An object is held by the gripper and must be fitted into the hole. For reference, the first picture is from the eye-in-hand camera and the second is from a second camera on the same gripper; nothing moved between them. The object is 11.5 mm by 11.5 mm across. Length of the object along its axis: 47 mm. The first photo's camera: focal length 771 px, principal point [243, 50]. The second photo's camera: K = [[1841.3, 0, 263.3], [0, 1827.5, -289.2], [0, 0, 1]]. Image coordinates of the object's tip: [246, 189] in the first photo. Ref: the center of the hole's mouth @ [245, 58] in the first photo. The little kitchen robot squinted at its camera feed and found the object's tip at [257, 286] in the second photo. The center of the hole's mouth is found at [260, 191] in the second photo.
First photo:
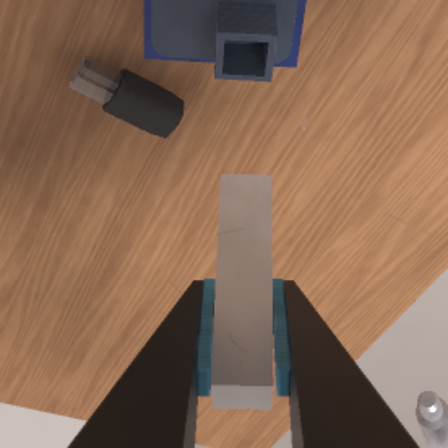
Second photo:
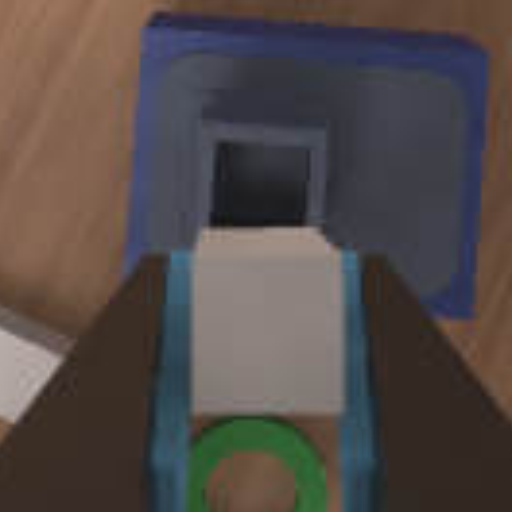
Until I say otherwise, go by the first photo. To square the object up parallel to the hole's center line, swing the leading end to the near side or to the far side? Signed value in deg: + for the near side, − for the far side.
-8
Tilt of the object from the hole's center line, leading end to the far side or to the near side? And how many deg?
Near side, 8°
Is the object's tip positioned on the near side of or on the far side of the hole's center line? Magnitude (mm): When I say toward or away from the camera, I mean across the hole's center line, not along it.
Near side, 1.2 mm
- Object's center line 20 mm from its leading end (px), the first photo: [244, 268]
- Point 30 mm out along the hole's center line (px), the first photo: [245, 132]
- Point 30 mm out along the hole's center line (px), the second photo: [259, 236]
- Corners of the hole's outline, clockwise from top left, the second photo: [215, 139], [311, 146], [304, 244], [208, 236]
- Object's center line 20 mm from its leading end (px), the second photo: [261, 304]
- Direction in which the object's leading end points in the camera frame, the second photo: [-0.02, 0.23, 0.97]
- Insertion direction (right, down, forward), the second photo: [0.00, 0.09, 1.00]
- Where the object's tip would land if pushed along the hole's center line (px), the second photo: [258, 201]
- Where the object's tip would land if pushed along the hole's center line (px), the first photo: [245, 55]
